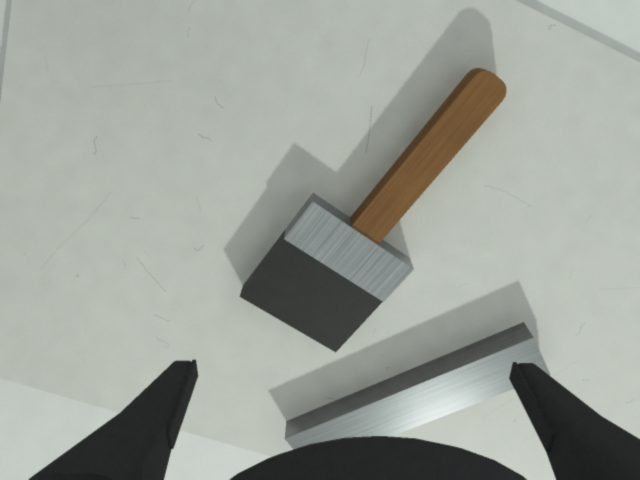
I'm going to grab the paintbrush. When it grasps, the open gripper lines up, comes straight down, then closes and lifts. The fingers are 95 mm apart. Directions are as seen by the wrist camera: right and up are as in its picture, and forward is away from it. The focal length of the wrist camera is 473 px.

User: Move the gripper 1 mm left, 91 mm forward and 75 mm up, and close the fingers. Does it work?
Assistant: No.

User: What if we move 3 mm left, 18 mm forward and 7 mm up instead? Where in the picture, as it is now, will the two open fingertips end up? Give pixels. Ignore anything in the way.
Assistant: (203, 334) and (481, 336)

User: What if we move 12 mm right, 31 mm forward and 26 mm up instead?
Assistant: (253, 274) and (509, 276)

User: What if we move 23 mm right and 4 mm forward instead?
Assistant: (273, 363) and (578, 366)

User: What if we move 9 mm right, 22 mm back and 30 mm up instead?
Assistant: (208, 274) and (579, 277)

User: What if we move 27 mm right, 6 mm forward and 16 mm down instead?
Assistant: (286, 414) and (588, 417)

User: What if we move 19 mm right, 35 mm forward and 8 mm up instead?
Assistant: (272, 321) and (524, 323)

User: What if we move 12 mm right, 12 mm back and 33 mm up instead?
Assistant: (230, 259) and (571, 261)

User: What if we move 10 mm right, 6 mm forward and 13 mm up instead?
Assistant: (235, 321) and (535, 323)
